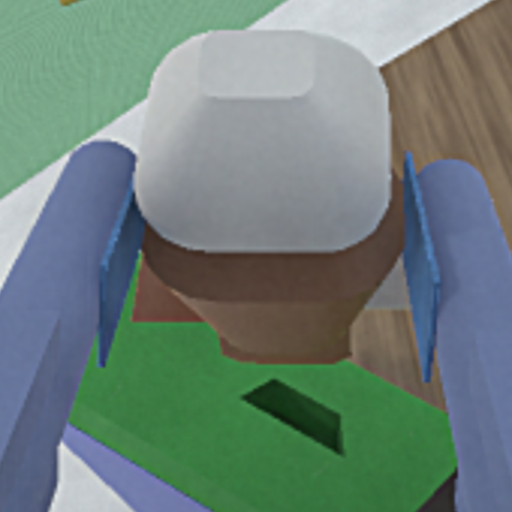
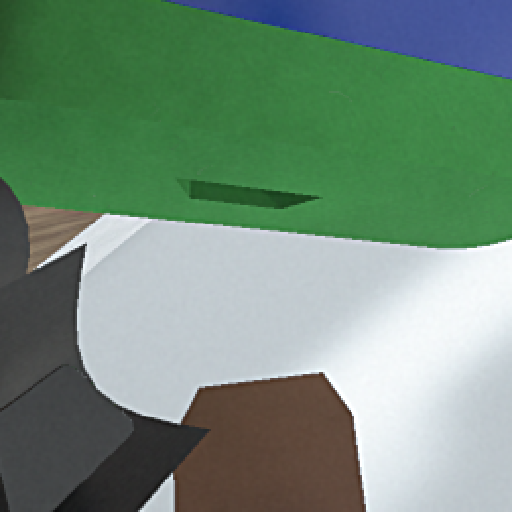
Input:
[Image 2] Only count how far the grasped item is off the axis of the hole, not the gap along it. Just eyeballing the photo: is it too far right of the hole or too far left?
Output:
It's too far right.
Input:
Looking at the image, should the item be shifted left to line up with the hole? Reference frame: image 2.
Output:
Yes
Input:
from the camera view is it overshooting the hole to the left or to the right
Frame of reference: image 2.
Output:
to the right
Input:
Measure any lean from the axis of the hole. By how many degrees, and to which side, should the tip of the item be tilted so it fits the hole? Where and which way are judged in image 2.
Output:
3.4° to the right
